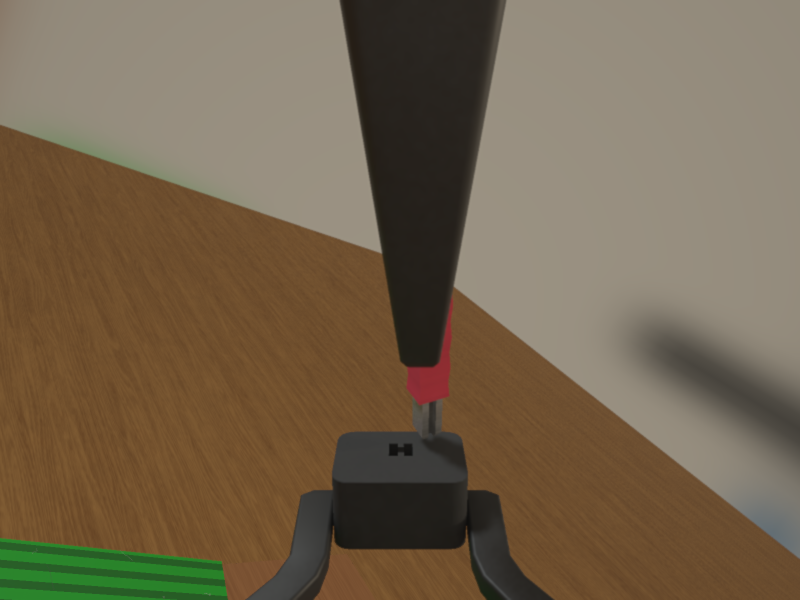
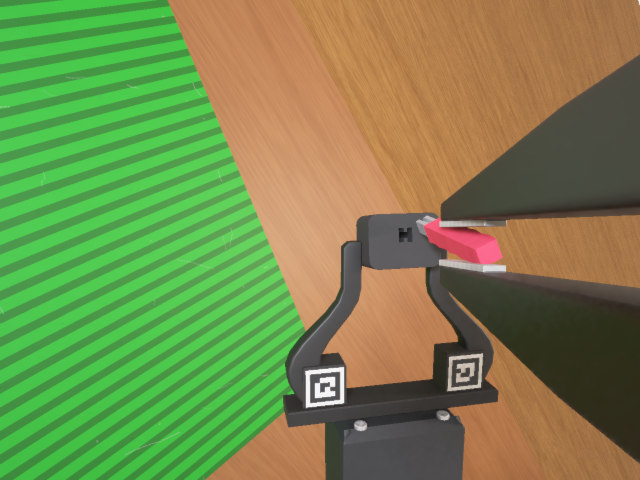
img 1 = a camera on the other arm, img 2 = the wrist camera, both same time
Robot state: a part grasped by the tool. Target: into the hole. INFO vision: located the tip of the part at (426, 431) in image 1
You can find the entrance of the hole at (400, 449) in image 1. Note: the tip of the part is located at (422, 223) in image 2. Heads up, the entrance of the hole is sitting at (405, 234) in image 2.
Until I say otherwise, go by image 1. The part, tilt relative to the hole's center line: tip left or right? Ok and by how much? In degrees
0 degrees
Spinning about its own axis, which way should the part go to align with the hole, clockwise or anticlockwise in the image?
It should go clockwise.
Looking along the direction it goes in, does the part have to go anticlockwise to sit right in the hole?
No
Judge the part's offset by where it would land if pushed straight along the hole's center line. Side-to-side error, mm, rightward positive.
5.7 mm
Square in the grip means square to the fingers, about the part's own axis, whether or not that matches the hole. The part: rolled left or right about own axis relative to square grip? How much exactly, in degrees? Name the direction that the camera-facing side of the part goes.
right, 28 degrees
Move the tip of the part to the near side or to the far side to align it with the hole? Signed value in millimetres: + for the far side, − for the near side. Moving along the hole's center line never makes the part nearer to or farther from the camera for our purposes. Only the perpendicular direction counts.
-4.0
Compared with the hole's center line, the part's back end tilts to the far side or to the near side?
near side
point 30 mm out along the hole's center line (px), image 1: (400, 319)
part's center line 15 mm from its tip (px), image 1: (427, 377)
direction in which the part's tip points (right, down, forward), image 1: [0.00, 0.87, 0.49]
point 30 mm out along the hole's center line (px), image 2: (443, 235)
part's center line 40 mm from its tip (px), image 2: (480, 249)
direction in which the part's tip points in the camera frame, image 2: [-0.19, -0.22, 0.96]
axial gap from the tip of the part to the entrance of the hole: 2.2 mm
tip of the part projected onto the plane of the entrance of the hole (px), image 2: (420, 223)
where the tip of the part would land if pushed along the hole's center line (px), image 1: (426, 440)
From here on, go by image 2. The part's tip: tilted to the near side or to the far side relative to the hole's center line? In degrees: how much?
0 degrees
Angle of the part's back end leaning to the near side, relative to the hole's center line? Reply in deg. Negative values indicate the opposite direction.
0
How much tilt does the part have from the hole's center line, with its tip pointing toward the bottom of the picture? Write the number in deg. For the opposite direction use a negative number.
-12
